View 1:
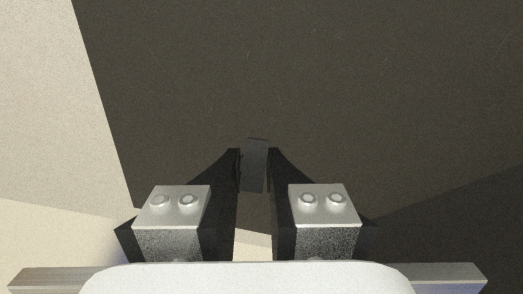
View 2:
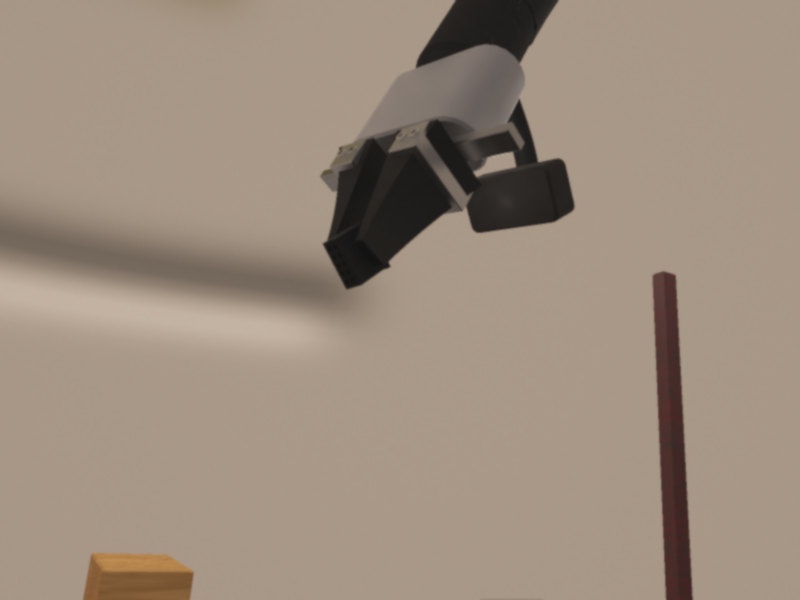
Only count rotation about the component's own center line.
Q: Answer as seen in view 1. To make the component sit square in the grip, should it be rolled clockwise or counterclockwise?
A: Counterclockwise

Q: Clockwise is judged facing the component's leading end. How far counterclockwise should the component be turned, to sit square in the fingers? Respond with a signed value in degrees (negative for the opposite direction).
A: -8

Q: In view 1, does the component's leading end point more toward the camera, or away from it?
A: Away

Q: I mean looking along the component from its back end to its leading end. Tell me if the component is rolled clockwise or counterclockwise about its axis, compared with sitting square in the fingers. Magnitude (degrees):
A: Clockwise, 8°

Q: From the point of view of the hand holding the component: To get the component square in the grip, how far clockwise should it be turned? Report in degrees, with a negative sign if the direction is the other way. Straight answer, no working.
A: -8
